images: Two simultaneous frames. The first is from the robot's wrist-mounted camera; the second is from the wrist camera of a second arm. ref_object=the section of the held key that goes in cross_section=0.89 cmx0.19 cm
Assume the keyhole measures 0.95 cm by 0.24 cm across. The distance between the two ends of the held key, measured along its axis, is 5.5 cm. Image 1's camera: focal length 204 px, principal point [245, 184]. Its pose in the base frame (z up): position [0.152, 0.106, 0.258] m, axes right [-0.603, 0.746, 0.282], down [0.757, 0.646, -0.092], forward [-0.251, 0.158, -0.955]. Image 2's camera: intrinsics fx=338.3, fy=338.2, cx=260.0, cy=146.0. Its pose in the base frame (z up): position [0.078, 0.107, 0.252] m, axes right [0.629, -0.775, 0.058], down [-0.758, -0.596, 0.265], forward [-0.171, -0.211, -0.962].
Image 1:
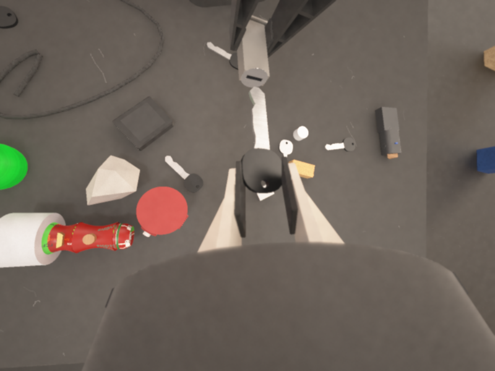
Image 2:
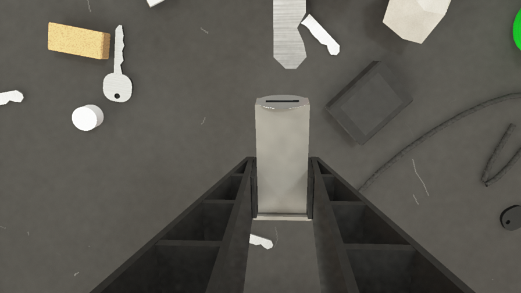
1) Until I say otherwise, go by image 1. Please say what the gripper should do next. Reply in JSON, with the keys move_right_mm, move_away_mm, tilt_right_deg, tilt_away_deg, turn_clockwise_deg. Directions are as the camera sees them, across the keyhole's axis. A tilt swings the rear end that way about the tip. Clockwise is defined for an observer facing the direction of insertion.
{"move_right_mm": -0.3, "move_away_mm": 5.0, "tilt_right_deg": 0, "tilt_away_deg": 0, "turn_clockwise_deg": 0}
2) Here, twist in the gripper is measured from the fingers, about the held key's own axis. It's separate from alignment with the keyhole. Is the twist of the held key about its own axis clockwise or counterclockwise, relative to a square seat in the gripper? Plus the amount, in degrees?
28.7° clockwise
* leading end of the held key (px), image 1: [255, 88]
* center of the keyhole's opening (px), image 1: [254, 78]
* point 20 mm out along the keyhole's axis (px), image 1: [257, 110]
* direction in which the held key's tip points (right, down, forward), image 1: [-0.06, -0.98, 0.21]
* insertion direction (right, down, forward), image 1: [-0.07, -0.98, 0.21]
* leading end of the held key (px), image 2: [290, 68]
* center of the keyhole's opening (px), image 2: [282, 101]
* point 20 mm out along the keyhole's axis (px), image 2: [282, 27]
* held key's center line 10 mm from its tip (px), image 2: [291, 27]
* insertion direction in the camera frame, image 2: [0.02, 0.92, 0.39]
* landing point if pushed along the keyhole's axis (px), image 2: [290, 105]
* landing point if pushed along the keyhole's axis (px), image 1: [254, 71]
